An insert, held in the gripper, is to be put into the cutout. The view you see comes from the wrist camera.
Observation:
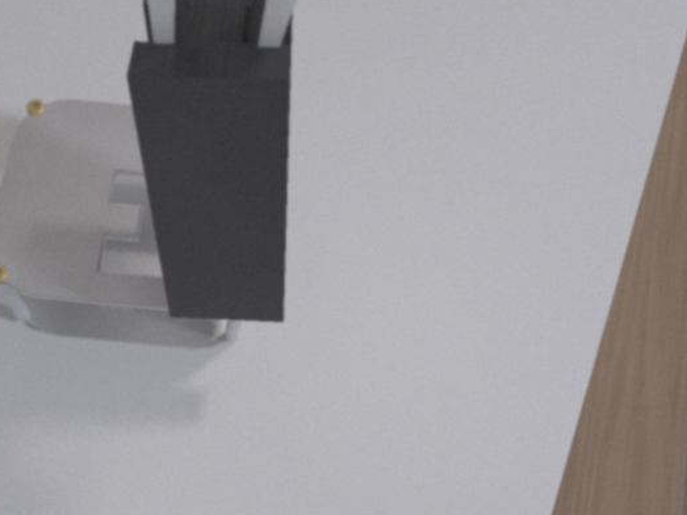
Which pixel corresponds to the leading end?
[230, 270]

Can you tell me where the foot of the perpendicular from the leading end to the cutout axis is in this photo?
[159, 210]

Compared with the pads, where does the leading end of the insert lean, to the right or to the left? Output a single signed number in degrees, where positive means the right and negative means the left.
7.0

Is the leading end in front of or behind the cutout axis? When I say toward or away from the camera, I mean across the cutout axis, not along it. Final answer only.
in front

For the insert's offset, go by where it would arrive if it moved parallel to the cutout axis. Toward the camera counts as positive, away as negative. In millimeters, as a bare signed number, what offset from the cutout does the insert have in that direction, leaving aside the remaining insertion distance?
18

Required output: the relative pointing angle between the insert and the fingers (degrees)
14.6 degrees

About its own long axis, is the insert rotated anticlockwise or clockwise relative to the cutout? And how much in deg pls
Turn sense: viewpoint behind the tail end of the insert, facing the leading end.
anticlockwise, 0.5 degrees

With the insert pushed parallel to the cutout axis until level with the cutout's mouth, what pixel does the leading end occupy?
[228, 282]

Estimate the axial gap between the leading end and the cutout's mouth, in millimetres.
11 mm

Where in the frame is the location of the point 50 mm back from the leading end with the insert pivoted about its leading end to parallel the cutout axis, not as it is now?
[242, 206]

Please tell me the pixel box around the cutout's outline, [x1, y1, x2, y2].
[102, 171, 215, 278]

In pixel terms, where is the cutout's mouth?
[160, 223]

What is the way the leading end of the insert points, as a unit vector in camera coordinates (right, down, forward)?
[0.03, 0.67, 0.74]

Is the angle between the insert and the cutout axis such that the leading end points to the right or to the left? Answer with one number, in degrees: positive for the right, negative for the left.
5.8

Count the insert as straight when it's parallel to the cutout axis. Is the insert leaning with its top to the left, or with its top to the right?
Top to the left

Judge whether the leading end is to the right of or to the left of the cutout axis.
right

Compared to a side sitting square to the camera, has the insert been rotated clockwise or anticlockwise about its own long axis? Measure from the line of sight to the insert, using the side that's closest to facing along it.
clockwise

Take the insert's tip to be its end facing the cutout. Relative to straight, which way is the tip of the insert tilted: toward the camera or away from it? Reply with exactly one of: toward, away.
toward

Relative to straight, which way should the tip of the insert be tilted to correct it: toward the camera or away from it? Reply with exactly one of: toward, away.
away
